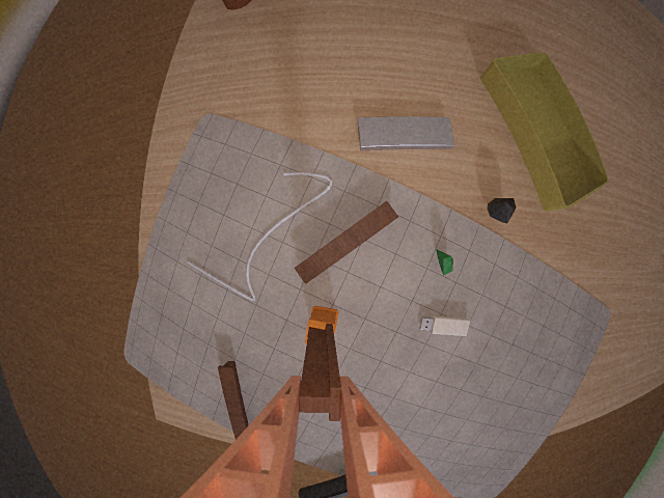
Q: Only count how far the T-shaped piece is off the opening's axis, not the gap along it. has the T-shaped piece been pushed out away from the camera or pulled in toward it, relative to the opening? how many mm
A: pulled in toward the camera, 5 mm

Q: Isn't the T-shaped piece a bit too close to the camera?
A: Yes

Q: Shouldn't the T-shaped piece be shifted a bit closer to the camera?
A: No

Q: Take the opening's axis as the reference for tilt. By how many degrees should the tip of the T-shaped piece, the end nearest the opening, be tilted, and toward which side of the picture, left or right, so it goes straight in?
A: 5° to the right

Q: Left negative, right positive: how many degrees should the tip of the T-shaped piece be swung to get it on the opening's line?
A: 5°

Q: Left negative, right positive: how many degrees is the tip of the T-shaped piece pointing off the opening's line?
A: -5°

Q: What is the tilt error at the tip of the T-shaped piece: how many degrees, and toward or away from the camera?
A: 2° away from the camera

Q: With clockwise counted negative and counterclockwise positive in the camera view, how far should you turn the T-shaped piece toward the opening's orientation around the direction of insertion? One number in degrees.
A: -9°

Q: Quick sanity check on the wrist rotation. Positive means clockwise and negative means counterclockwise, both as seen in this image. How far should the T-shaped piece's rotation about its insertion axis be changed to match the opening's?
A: 9°

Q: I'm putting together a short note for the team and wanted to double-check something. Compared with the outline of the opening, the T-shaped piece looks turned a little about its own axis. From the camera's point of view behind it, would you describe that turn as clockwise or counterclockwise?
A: Counterclockwise
